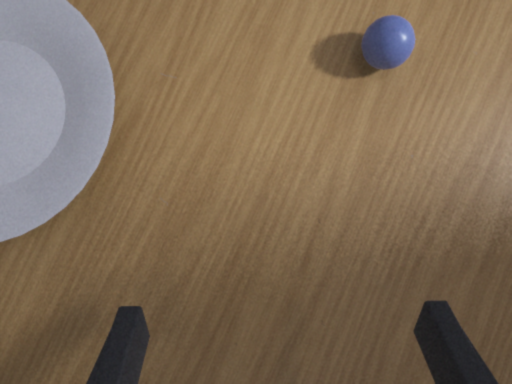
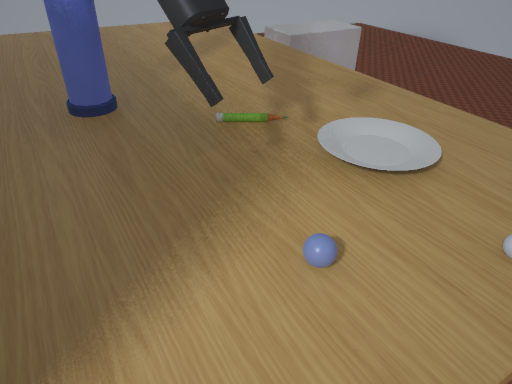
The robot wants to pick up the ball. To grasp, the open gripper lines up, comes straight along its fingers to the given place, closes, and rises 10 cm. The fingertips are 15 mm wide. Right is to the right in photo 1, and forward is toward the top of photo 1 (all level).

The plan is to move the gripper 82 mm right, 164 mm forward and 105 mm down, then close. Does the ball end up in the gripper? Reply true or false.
true

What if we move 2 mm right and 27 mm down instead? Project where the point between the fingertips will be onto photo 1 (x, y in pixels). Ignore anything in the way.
[281, 304]
